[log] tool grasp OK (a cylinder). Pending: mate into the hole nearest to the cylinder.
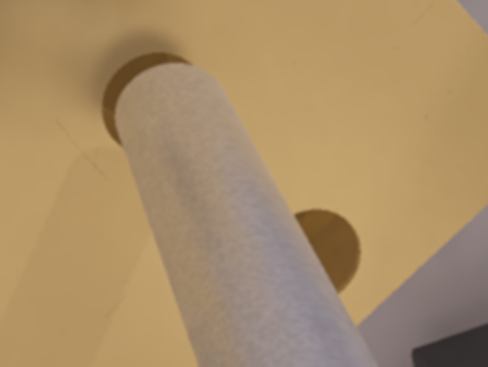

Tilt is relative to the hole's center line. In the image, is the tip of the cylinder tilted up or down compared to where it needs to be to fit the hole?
up
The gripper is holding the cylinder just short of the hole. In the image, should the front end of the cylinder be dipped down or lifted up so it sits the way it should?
down
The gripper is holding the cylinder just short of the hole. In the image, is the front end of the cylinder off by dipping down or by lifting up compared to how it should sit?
up
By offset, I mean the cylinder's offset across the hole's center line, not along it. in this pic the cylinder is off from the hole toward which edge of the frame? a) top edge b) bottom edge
a
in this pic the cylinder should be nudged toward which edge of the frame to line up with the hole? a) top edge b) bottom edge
b
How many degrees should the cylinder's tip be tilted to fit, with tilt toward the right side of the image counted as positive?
-5°
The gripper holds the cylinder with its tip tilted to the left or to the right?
The tip is tilted to the right.
